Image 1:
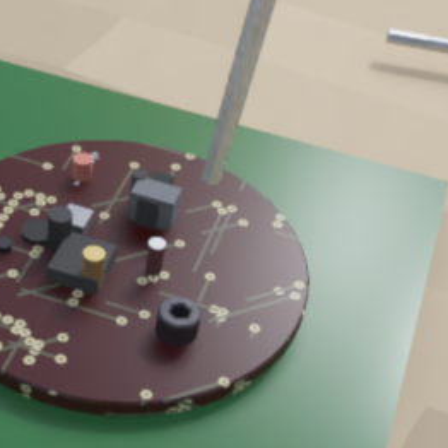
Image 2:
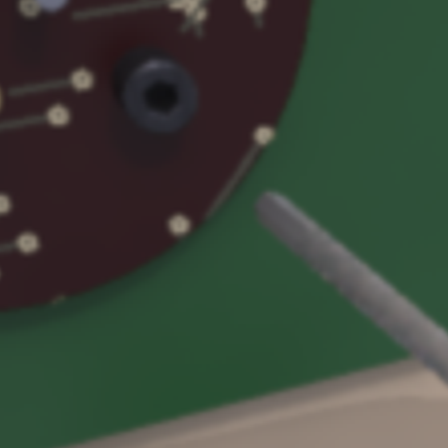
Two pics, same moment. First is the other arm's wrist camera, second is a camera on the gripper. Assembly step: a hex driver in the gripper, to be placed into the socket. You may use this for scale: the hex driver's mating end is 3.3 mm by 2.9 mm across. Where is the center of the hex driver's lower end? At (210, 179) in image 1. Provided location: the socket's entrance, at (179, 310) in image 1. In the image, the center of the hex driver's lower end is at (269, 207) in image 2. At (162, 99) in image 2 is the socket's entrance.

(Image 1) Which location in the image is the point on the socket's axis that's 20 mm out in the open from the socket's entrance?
(195, 221)

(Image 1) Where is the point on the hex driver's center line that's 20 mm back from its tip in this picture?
(244, 63)

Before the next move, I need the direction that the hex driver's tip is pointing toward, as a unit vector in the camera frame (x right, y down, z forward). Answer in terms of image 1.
[-0.16, 0.63, 0.76]

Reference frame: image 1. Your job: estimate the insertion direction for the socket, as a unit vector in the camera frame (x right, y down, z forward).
[-0.07, 0.64, 0.76]

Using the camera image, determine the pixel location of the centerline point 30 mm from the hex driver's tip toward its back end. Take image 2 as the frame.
(416, 333)

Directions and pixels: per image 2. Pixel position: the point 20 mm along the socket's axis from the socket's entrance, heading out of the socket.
(226, 174)

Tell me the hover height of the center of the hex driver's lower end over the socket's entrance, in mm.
29 mm

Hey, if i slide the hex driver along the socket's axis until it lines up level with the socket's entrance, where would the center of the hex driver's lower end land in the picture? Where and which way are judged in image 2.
(174, 96)

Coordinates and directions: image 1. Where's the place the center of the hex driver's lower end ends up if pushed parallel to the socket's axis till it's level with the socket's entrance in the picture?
(186, 312)

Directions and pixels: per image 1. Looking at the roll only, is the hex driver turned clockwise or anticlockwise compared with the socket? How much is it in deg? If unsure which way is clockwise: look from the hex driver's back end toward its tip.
Can't tell exactly from this view: somewhere between 3 degrees clockwise and 27 degrees anticlockwise. I'd look again from closer, or from another side.

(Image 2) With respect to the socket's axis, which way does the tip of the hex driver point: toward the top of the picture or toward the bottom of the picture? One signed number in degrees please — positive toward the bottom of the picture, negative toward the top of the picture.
1

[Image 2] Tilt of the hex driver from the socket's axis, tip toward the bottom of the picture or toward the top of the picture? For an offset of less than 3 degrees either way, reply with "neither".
neither
